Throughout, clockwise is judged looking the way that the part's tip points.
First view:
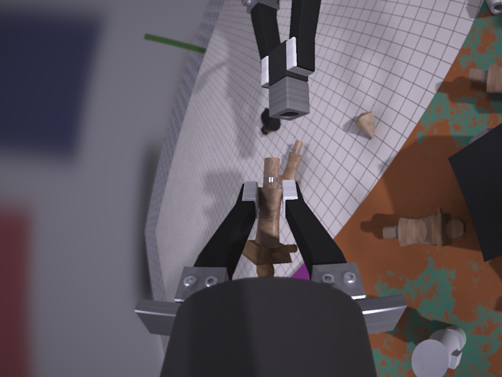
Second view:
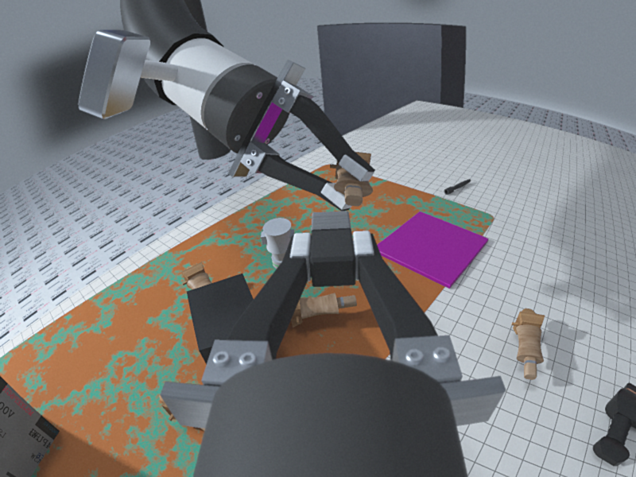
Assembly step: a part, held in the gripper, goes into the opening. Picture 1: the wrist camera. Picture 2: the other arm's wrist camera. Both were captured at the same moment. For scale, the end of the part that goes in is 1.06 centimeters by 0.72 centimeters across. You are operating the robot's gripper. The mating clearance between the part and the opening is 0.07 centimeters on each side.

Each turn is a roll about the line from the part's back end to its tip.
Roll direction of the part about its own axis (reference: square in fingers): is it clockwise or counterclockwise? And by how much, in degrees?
26° clockwise
